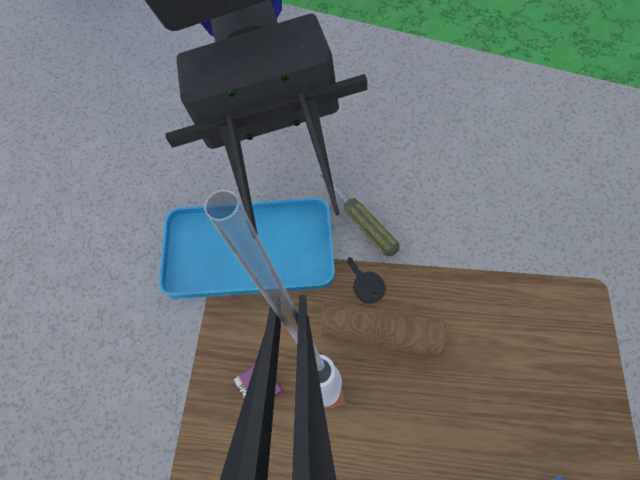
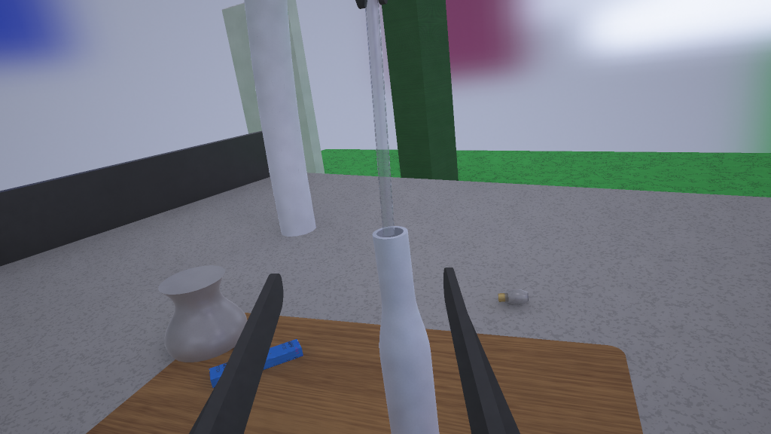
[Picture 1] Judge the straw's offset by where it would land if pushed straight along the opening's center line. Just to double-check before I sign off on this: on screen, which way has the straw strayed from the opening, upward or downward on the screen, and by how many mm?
Upward, 2 mm
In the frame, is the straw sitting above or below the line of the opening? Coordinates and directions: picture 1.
Above
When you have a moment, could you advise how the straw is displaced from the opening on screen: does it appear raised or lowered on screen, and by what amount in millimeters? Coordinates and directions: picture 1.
Raised, 2 mm
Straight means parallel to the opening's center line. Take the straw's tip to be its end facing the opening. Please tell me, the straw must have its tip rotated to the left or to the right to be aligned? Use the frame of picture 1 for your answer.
To the left.
